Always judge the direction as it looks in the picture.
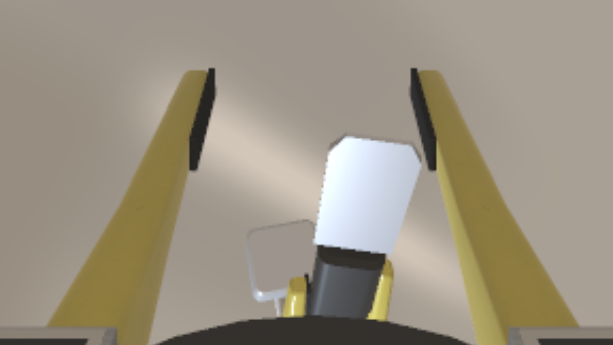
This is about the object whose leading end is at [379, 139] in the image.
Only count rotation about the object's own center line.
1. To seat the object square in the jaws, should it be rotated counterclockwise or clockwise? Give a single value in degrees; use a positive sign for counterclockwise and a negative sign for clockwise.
18
